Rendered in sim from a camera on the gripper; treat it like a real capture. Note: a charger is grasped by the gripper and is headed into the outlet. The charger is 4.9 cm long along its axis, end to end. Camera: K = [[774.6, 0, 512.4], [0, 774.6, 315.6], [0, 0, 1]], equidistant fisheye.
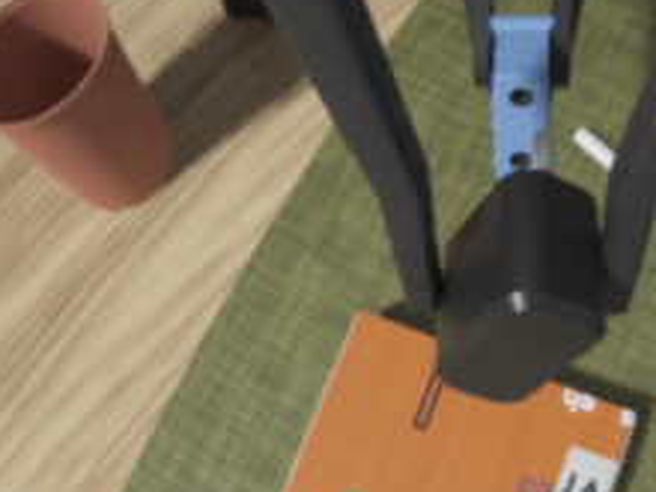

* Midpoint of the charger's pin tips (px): (518, 163)
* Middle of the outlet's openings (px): (520, 130)
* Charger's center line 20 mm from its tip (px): (518, 233)
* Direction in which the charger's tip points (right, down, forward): [0.01, -0.81, 0.59]
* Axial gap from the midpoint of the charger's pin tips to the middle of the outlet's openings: 14.9 mm
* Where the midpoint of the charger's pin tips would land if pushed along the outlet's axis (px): (520, 119)

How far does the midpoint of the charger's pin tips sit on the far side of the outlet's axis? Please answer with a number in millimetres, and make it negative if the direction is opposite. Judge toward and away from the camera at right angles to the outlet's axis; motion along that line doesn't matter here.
-3.4

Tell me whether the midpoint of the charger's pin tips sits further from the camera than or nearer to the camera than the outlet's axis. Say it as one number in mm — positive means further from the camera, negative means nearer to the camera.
-3.4

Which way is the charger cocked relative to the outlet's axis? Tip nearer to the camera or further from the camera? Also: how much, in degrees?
0°

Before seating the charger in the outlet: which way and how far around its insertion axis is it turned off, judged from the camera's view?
clockwise 31°

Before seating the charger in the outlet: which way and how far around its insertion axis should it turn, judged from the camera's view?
counterclockwise 31°

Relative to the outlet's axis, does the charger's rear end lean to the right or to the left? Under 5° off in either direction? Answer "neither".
neither

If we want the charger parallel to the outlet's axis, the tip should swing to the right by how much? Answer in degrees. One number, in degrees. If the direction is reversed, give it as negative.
1

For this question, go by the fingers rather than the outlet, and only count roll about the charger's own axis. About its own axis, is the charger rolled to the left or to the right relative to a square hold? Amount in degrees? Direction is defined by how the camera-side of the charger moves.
31° right
